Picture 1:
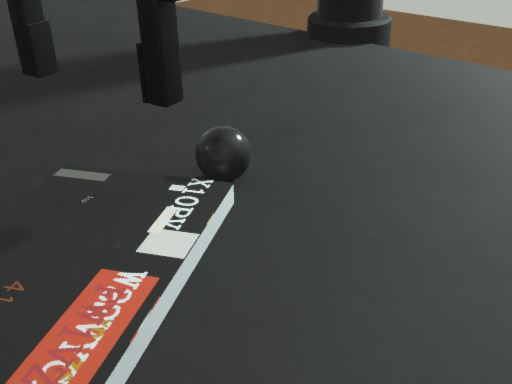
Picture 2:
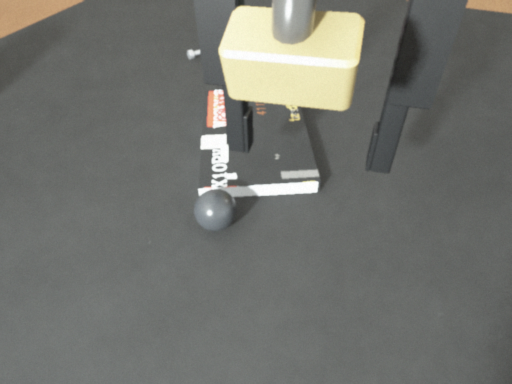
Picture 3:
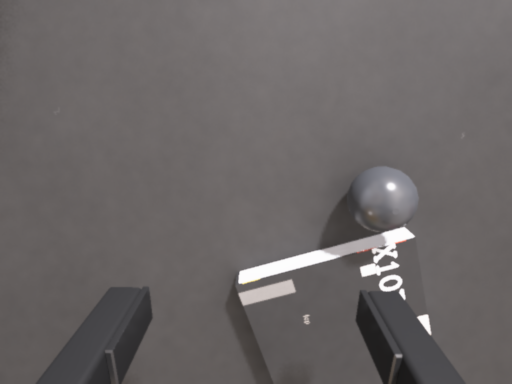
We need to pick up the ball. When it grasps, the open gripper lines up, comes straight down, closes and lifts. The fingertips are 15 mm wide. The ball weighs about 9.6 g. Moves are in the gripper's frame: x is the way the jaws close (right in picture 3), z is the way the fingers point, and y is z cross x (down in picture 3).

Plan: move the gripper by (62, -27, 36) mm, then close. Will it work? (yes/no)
yes

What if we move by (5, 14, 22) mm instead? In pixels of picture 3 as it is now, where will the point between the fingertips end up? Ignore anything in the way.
(264, 297)

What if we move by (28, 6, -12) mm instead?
(332, 339)

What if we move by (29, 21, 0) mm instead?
(324, 347)
